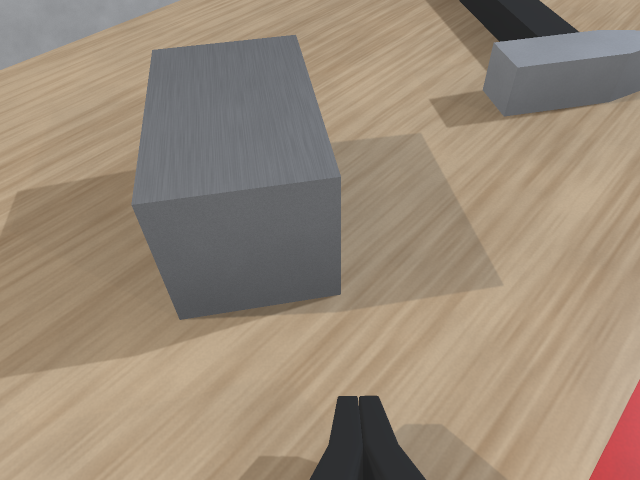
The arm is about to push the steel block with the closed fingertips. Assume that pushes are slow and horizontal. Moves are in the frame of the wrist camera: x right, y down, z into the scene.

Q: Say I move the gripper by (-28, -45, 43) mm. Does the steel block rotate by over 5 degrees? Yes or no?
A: No

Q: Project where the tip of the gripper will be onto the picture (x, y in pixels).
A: (263, 252)
